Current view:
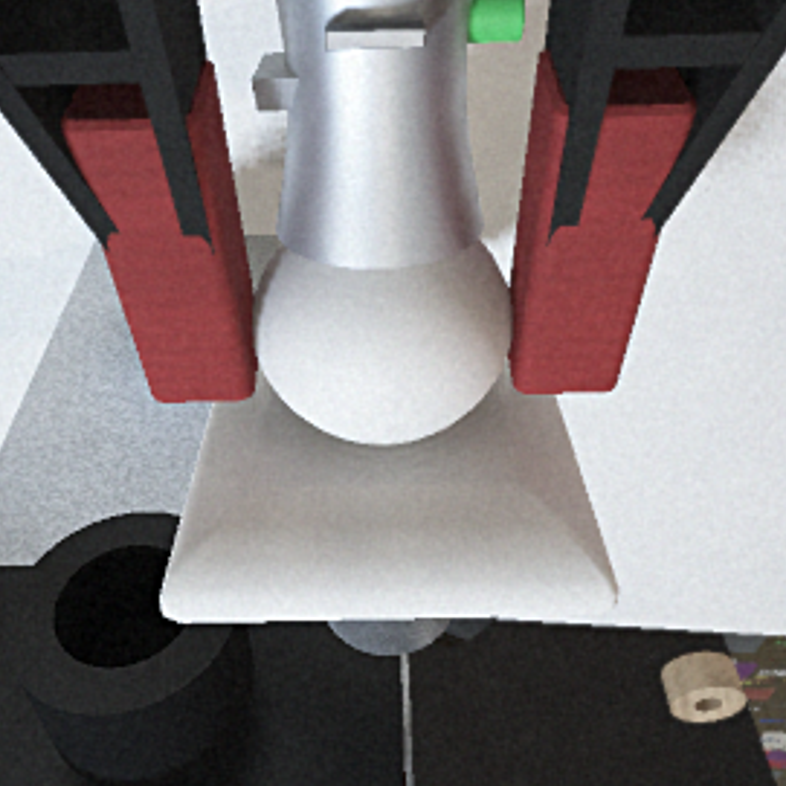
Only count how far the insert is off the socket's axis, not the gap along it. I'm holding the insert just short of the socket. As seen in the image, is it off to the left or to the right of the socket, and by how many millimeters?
To the right, 31.6 mm
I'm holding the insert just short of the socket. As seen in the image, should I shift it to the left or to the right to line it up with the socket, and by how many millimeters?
To the left, 31.6 mm
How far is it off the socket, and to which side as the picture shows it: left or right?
31.6 mm to the right
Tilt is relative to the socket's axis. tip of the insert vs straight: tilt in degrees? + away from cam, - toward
-8.4°
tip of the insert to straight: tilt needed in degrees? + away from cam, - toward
+8.4°
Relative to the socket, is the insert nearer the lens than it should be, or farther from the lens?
Nearer
